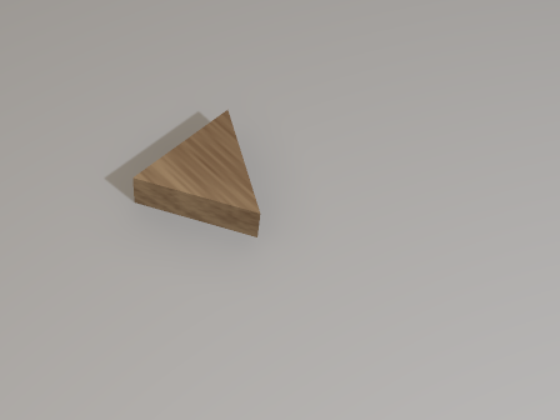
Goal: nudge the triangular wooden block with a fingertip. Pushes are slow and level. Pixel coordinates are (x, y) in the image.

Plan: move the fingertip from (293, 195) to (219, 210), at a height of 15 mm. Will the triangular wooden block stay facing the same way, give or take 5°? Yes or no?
No
